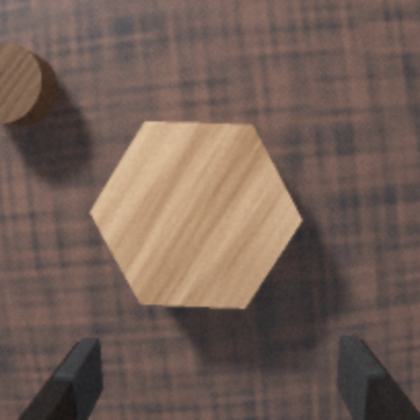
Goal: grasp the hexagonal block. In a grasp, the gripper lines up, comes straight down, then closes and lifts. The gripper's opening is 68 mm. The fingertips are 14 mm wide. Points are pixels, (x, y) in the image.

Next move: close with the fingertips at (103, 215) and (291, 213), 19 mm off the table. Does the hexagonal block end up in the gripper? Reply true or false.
false
